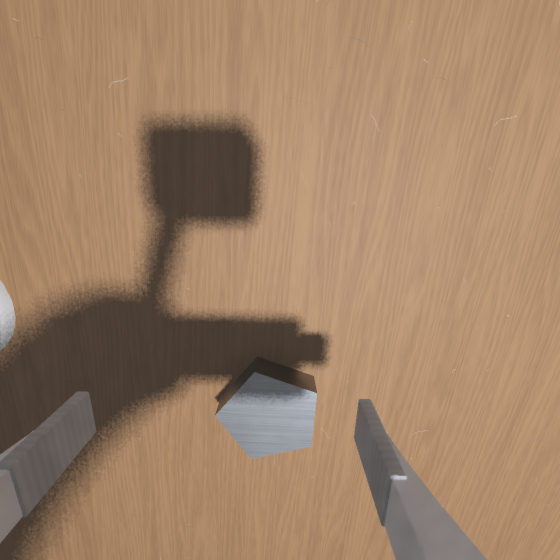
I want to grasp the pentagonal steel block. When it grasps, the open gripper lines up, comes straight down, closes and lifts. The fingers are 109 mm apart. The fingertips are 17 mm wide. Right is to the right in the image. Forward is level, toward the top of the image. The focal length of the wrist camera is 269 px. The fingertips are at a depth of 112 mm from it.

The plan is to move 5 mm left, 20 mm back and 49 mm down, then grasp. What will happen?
It's held firmly, and lifts cleanly.
